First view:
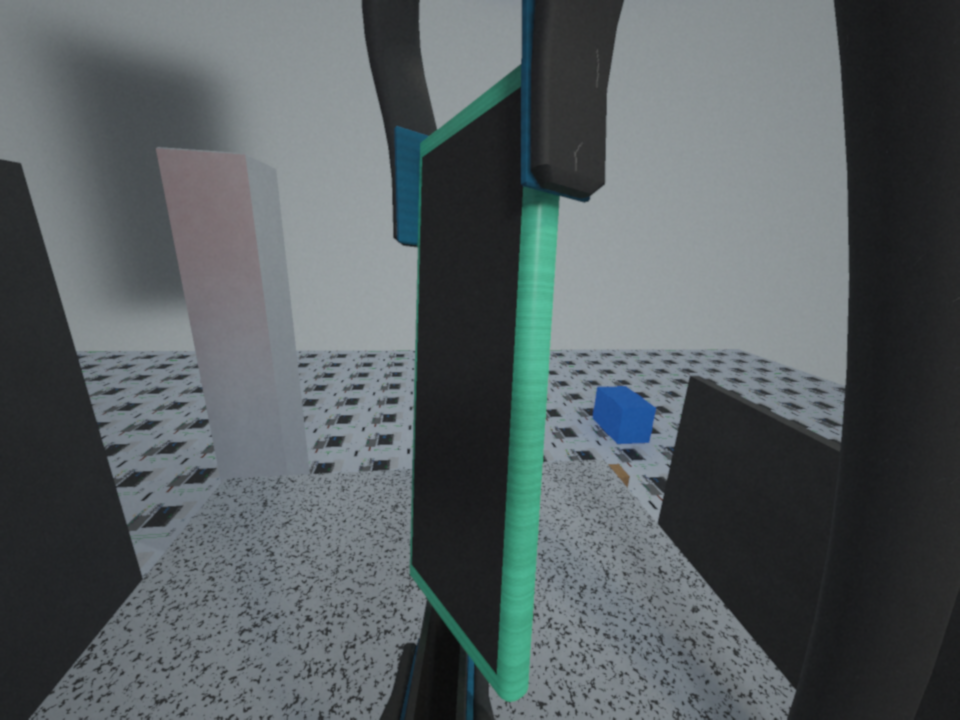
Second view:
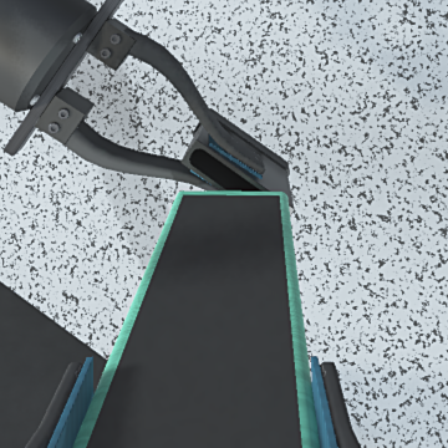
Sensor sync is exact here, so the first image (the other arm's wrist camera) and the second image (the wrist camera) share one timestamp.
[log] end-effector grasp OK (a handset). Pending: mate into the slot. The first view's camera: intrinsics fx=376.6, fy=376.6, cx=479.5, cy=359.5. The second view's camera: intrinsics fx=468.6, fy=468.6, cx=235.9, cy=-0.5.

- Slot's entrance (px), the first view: (443, 643)
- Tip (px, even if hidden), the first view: (458, 621)
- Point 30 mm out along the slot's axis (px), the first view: (441, 539)
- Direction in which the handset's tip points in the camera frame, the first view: [-0.04, 0.99, 0.11]
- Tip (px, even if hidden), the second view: (231, 198)
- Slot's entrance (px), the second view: (237, 185)
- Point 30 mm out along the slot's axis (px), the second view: (234, 213)
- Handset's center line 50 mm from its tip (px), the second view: (222, 262)
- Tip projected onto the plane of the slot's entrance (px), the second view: (232, 193)
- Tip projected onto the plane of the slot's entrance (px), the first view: (458, 642)

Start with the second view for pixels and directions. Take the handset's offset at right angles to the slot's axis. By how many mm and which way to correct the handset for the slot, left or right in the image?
1.7 mm right

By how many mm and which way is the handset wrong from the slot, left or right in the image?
1.7 mm left

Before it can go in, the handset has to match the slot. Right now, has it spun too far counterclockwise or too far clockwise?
counterclockwise

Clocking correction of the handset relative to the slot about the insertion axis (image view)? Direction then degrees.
CW 35 deg

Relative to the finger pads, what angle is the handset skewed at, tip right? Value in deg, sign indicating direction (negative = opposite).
2

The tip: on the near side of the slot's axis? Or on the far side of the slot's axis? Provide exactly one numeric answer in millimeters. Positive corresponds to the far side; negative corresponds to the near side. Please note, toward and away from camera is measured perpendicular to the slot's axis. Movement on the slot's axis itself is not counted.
3.8

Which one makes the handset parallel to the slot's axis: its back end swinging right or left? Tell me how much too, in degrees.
0 degrees

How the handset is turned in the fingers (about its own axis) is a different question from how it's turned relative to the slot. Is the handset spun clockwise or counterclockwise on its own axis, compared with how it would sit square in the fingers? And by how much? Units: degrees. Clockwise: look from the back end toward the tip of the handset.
0 degrees

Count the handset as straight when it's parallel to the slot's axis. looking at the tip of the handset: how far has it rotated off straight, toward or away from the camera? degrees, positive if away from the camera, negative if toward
-3°

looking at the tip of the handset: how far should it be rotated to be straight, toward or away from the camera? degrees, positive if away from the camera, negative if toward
+3°
